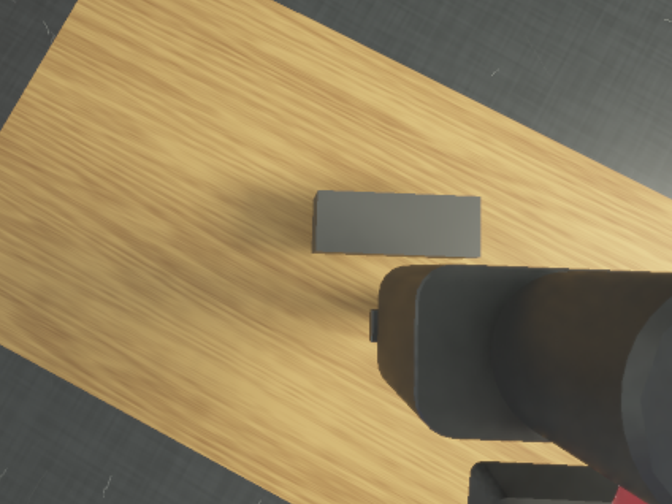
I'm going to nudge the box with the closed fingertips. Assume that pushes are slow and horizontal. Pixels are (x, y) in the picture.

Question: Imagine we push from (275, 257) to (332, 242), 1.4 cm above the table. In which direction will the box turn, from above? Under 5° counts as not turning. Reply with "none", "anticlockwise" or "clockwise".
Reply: none
